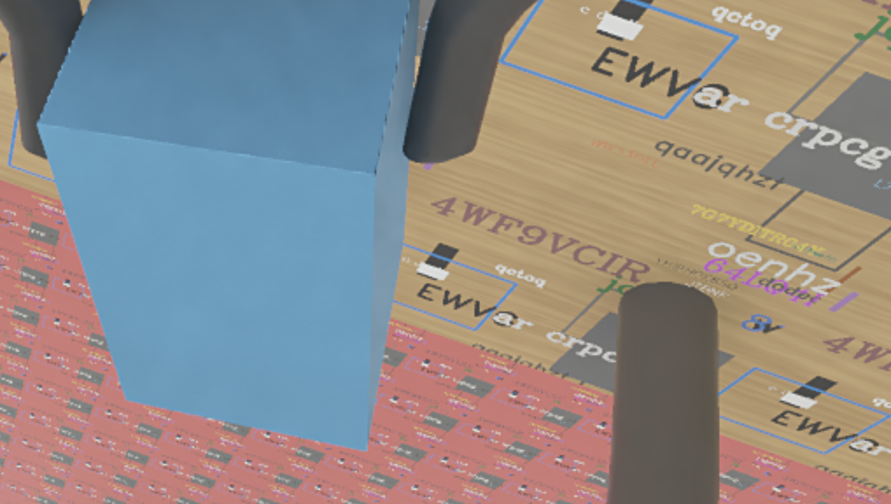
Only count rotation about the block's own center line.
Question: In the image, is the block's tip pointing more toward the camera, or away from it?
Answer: Away
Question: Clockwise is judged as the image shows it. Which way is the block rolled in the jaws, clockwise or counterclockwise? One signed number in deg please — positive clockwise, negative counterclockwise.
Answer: 16
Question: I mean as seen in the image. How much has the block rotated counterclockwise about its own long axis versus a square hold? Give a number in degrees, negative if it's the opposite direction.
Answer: -16
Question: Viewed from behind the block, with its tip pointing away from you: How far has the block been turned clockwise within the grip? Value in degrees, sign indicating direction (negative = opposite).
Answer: 16
